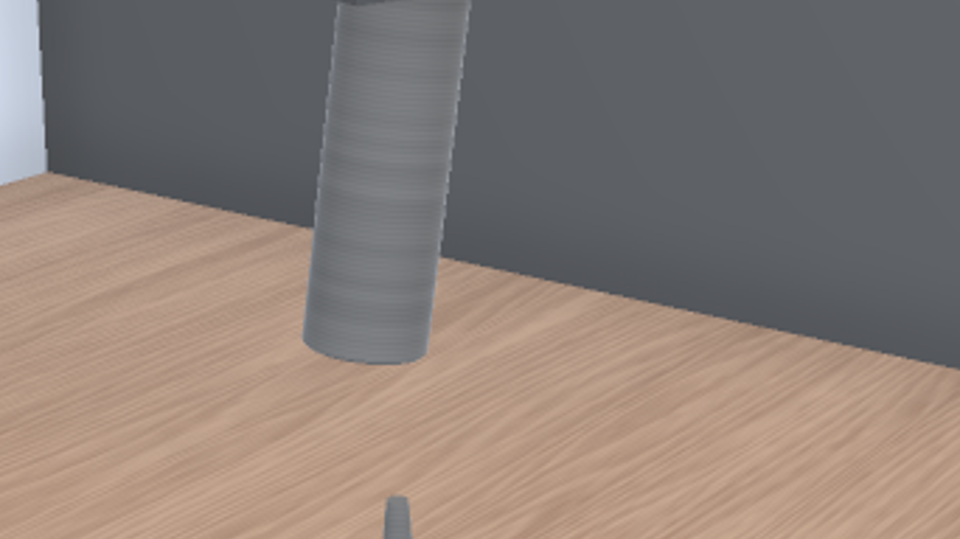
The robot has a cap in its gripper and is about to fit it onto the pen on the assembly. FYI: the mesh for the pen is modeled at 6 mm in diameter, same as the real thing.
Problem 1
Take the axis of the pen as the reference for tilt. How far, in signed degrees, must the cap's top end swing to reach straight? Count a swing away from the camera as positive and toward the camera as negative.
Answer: -3.8°
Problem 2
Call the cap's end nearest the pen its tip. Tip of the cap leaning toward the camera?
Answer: Yes
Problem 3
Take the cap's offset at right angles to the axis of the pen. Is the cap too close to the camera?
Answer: No.
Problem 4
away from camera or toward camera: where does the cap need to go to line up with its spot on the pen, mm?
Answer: toward camera, 4 mm
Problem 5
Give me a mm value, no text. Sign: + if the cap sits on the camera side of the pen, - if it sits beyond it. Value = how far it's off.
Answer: -4
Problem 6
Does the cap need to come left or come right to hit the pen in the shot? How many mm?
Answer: Right, 2 mm
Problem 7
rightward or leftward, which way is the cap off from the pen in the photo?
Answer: leftward
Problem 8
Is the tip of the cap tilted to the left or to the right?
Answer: The tip is tilted to the left.
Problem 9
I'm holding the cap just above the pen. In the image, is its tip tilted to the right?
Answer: No
